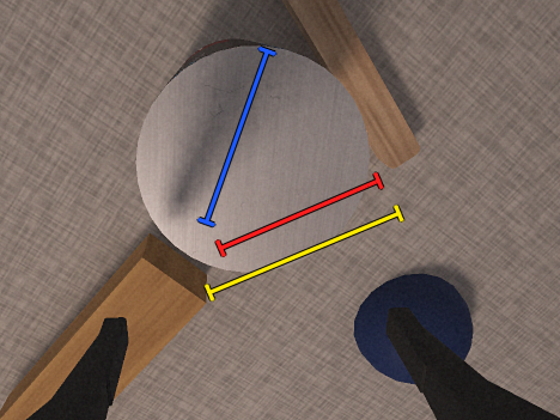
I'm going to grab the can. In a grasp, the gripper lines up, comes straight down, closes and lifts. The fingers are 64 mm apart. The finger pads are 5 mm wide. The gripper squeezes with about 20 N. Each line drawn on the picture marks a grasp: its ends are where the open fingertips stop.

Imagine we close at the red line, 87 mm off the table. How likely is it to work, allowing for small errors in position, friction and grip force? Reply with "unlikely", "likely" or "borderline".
unlikely
